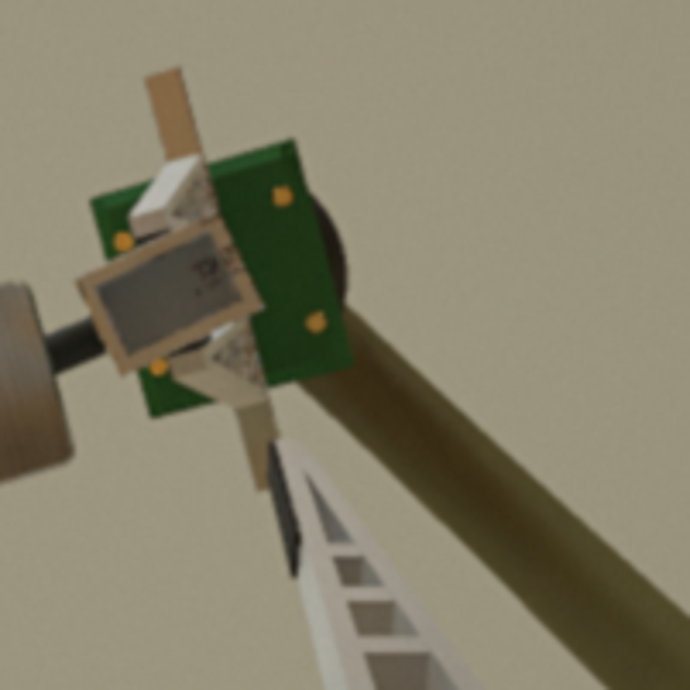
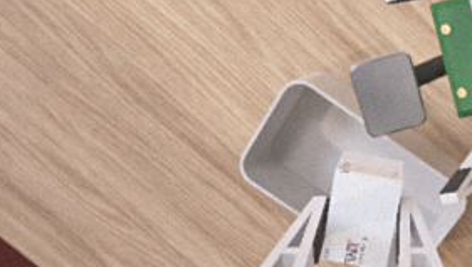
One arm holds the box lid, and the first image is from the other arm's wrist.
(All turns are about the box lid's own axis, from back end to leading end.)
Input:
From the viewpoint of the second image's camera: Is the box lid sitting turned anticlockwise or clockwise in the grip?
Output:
clockwise
